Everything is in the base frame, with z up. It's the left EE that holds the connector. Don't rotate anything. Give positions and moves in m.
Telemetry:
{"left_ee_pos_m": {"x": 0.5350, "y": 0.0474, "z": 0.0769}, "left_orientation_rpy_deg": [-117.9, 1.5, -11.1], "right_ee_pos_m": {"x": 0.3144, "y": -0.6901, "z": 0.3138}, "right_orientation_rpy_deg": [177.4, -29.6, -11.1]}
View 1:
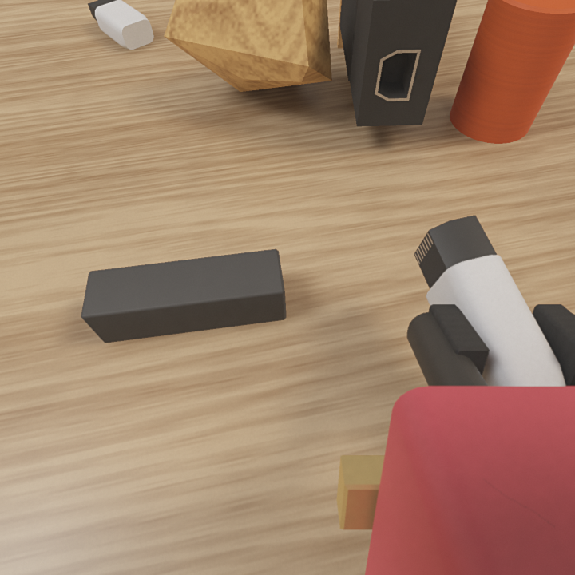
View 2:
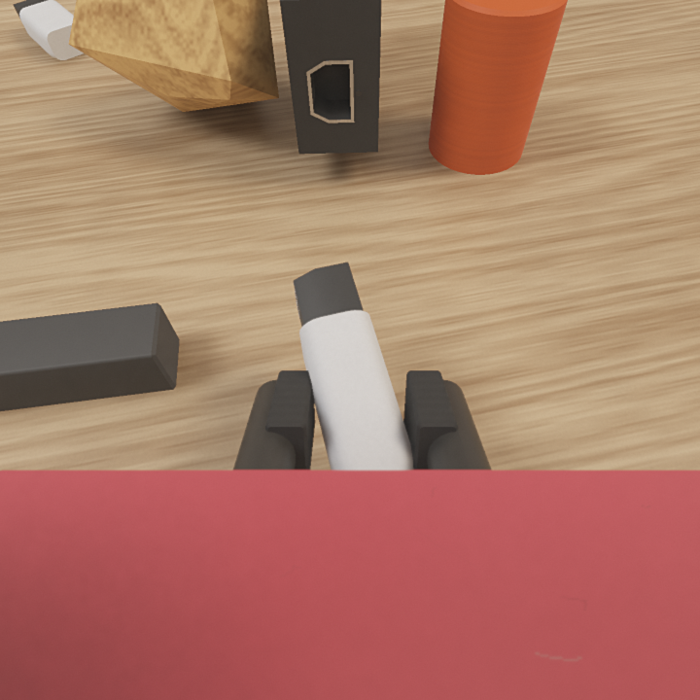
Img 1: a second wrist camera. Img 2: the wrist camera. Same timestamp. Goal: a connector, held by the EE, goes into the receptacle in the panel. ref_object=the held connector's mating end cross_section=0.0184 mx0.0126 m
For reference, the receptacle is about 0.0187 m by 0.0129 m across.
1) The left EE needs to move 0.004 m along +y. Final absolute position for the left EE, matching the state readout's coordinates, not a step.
{"x": 0.5350, "y": 0.0514, "z": 0.0769}
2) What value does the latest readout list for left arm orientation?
[-117.9, 1.5, -11.1]
